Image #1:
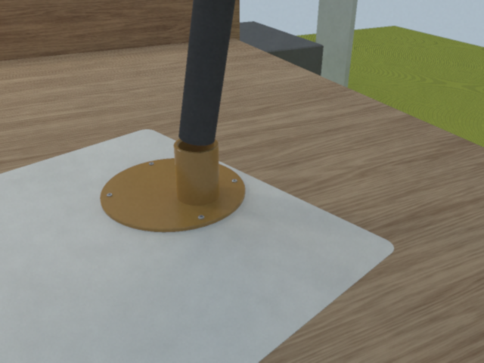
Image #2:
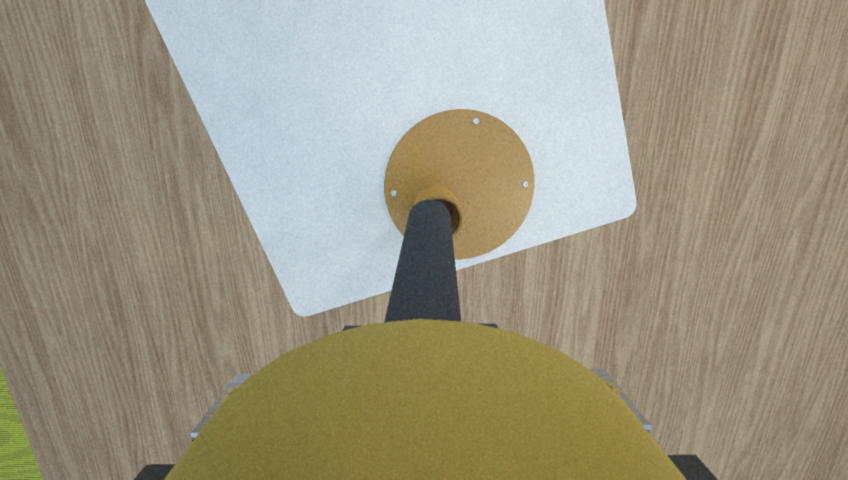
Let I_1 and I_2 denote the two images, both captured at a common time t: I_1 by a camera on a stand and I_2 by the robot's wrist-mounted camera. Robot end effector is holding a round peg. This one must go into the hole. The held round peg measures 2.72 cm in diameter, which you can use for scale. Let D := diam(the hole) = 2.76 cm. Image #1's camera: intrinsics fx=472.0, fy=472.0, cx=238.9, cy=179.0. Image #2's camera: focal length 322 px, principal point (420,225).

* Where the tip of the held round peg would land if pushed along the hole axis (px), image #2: (428,217)
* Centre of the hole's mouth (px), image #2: (439,220)
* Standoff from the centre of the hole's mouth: 7.8 mm
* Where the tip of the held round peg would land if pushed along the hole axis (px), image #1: (197,147)
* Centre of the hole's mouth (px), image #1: (196,143)
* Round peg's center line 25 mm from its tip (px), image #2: (428,236)
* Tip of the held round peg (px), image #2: (429,219)

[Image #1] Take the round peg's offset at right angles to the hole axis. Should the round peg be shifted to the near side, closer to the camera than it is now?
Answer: No
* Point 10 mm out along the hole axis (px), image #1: (195,131)
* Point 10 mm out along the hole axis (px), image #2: (440,223)
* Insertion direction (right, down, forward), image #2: [-0.01, -0.25, 0.97]

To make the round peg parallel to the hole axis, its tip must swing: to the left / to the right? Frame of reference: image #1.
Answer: Right

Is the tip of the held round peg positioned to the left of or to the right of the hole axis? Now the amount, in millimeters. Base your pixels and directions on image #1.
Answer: 0.6 mm right
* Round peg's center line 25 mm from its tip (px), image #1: (200,106)
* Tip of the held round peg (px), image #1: (196,138)
